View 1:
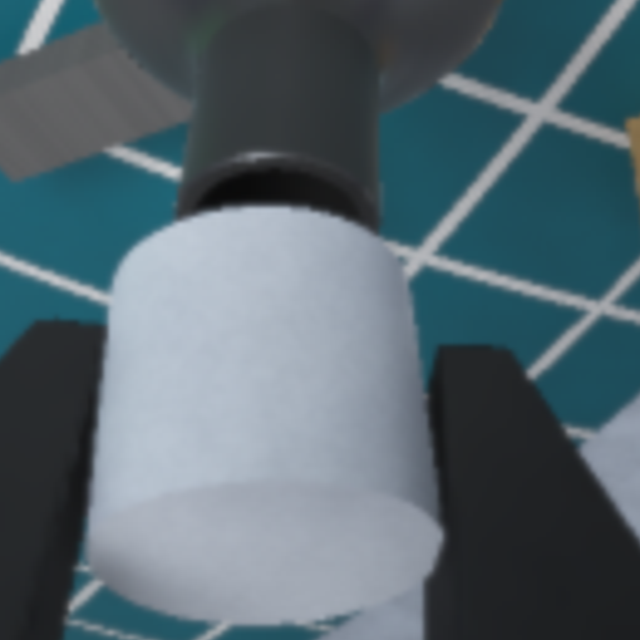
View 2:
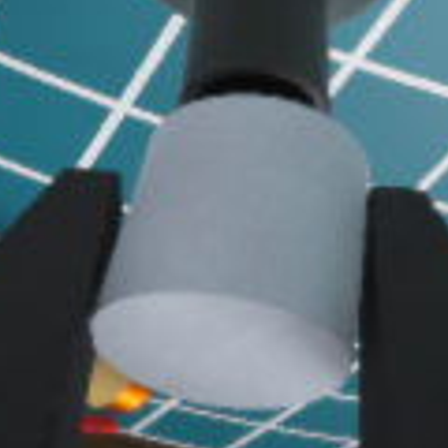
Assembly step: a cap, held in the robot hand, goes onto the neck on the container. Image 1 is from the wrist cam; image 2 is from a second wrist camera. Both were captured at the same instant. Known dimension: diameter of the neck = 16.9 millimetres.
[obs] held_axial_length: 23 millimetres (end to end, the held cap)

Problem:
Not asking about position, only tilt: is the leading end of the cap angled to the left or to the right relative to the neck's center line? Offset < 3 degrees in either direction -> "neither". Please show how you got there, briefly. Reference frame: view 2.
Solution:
Leading end at (257, 166)
20 mm back along its center line: (225, 326)
If it were straight, that would be at (245, 328)
The difference has a component of 19.7 px to the left
At about 11.39 px/mm, that's 19.7 / 11.39 = 1.7 mm
Its rear end leans asin(1.7 / 20) = 5° that way, so its leading end points to the right
=> right

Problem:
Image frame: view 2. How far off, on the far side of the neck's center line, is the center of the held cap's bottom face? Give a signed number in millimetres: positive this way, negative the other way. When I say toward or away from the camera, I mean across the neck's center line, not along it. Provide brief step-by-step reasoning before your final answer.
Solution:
View 2: leading end at (257, 166), neck at (253, 115)
View 1: leading end at (260, 300), neck at (276, 226)
Let g be the gap along the axis, d the offset away from view 2's camera, and s the offset to the right in view 2
s ≈ 0.8 mm
In view 2 it looks 5.5 mm out along the axis: 0.75 g + 0.67 d = 5.5
In view 1 it looks 6.1 mm out along the axis: 0.74 g - 0.67 d + 0.01 s = 6.1
Solving: g = 7.8 mm, d = -0.5 mm
=> -0.5
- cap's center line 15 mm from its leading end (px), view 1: (263, 458)
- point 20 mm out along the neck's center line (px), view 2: (241, 262)
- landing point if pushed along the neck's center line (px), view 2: (261, 113)
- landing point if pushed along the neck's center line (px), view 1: (266, 229)
